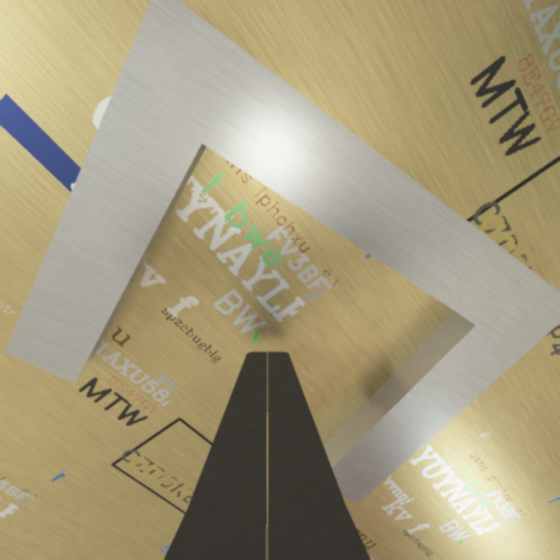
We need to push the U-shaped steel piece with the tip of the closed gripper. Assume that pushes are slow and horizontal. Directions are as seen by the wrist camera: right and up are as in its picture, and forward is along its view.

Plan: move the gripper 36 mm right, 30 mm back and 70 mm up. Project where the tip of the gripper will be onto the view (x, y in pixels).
(413, 94)

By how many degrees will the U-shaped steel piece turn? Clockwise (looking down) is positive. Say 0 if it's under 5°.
0
